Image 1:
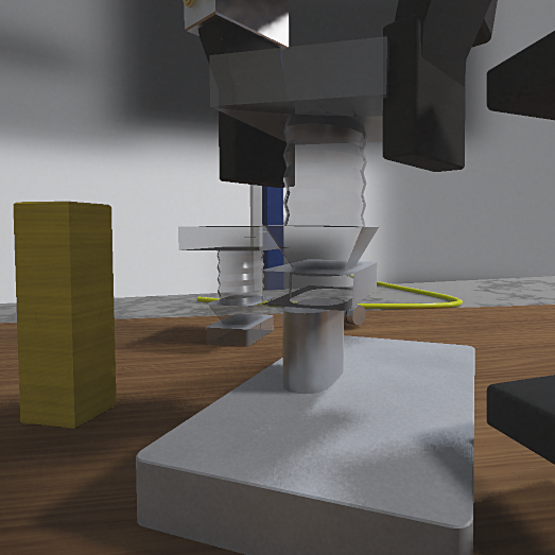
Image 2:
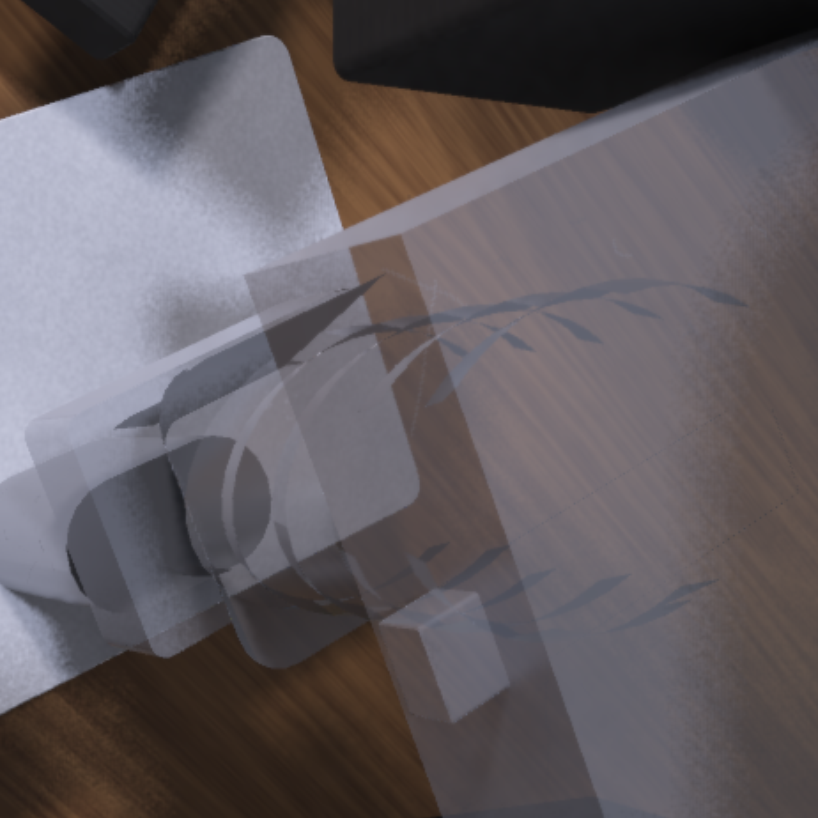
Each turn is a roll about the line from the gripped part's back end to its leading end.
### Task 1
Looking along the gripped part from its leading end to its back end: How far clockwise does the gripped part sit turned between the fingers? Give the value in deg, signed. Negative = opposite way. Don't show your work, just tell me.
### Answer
23
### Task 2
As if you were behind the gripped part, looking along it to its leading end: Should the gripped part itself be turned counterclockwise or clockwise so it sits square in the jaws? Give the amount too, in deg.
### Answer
23 deg clockwise
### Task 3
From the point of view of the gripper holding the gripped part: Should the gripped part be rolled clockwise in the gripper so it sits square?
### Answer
Yes
